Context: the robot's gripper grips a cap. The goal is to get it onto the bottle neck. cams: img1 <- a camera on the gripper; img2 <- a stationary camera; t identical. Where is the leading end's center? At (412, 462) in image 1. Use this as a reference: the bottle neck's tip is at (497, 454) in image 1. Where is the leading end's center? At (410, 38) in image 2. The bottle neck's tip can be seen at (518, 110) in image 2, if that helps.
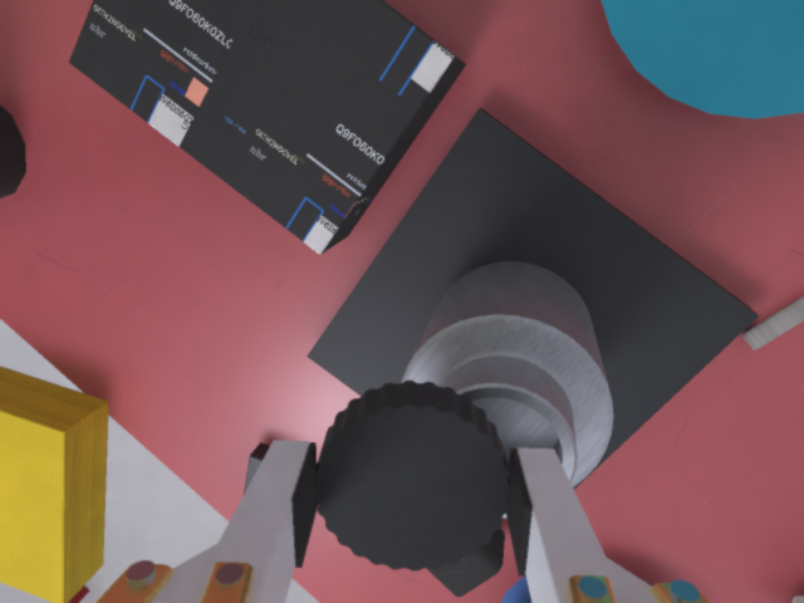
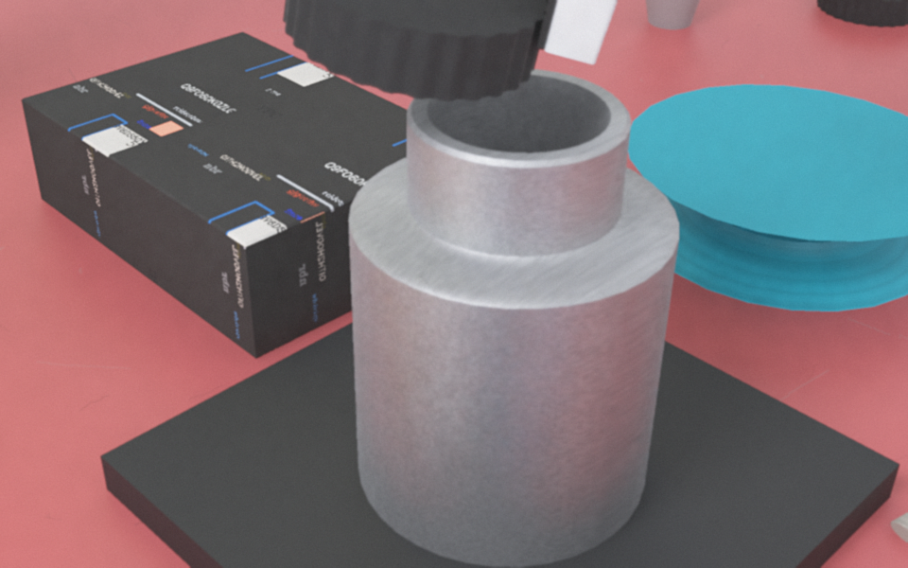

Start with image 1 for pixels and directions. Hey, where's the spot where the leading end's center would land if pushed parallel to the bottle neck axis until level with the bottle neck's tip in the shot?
(420, 439)
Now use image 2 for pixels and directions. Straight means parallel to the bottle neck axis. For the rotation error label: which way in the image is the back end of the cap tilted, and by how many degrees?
Right, 10°
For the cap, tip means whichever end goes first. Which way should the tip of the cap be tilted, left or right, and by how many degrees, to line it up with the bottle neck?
Right, 10 degrees
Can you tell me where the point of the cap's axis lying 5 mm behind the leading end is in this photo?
(415, 13)
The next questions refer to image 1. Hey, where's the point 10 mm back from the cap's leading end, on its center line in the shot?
(411, 486)
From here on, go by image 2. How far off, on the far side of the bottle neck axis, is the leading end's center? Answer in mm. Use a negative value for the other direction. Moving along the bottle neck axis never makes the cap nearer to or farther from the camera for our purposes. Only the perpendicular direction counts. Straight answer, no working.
5.6
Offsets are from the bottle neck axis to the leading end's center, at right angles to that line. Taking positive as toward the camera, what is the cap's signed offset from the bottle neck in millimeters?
-5.6 mm
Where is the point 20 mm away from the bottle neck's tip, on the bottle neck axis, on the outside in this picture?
(523, 8)
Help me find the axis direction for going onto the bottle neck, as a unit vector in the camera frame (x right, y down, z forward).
[-0.02, 0.83, 0.55]
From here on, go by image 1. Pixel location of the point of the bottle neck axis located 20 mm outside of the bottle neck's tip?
(491, 500)
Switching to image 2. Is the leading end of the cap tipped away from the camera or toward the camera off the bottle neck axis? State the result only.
Away
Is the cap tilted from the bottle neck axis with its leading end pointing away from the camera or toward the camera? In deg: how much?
Away, 2 deg
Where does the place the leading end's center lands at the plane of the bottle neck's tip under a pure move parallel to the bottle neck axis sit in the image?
(411, 96)
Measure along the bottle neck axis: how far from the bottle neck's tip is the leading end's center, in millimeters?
11.7 mm
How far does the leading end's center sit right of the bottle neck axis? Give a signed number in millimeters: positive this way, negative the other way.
-20.5
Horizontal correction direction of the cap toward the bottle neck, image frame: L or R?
R
